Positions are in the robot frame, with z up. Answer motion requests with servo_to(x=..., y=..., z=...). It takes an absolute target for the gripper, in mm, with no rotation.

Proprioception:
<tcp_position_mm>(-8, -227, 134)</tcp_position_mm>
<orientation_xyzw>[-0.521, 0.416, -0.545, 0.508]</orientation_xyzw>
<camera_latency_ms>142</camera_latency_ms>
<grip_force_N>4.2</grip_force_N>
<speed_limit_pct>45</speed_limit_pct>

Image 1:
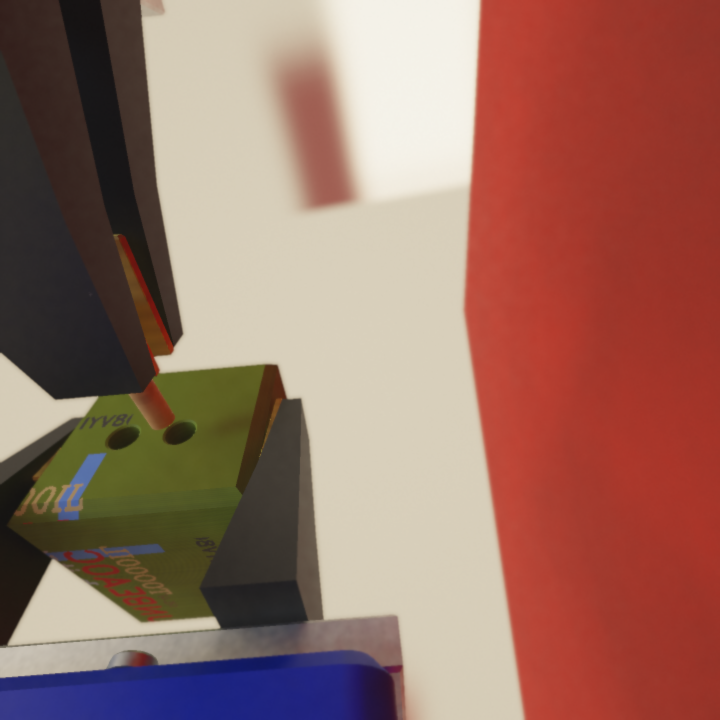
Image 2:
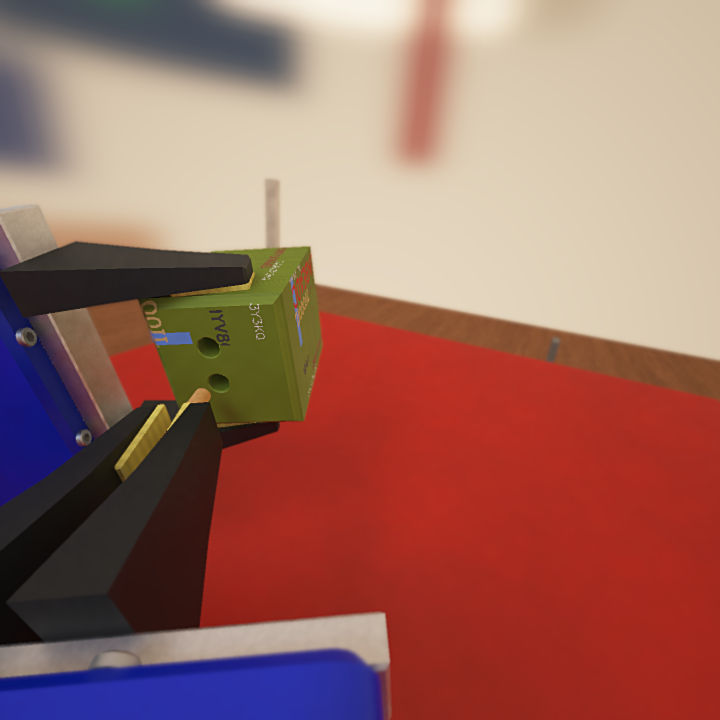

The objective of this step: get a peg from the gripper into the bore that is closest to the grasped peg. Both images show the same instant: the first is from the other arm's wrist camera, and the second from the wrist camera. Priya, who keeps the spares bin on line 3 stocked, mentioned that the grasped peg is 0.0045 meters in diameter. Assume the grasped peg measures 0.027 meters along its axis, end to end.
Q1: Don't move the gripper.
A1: servo_to(x=-8, y=-227, z=134)

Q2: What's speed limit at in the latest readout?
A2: 45%
